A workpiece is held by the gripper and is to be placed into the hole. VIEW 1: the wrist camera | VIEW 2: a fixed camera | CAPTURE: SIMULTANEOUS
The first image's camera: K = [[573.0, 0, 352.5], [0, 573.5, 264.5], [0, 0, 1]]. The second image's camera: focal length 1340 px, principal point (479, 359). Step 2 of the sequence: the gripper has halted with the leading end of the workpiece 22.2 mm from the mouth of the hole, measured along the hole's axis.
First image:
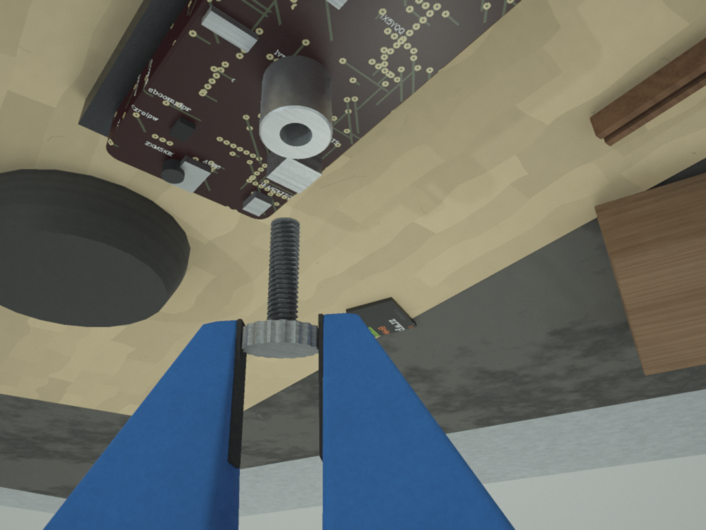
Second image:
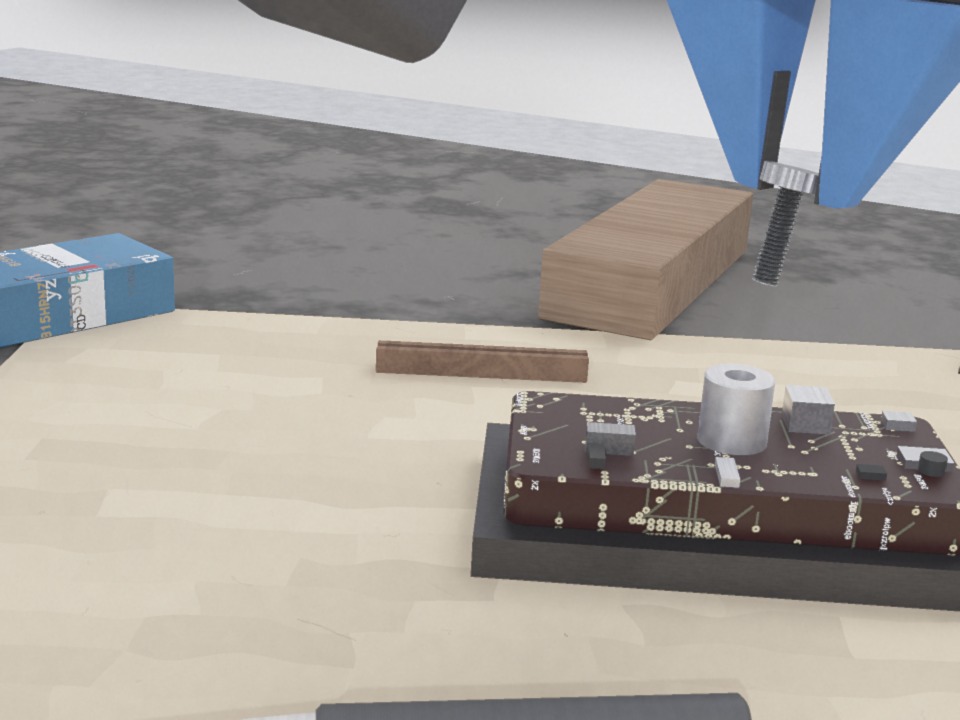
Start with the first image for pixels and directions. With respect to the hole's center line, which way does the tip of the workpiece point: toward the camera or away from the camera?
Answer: toward

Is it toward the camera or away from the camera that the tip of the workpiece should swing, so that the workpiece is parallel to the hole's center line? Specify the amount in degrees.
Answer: away, 12 degrees

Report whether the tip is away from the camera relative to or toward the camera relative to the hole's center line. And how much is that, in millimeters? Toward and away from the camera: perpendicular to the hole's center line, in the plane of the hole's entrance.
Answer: away, 2 mm

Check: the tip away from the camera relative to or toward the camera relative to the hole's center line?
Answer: away

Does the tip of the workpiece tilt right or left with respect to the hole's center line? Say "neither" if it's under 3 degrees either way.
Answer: neither
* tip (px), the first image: (285, 223)
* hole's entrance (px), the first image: (296, 134)
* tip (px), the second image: (764, 282)
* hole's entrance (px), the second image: (740, 375)
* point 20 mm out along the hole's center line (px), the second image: (750, 291)
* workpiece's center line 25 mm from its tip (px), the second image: (796, 172)
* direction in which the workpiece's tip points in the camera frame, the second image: [-0.22, 0.94, 0.24]
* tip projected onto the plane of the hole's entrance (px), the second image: (752, 376)
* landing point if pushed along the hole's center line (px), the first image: (288, 141)
